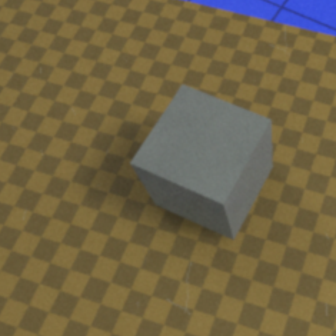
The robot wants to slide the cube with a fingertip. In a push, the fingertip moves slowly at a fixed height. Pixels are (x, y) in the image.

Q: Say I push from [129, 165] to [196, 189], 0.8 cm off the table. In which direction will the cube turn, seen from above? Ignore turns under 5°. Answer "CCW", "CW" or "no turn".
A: CCW
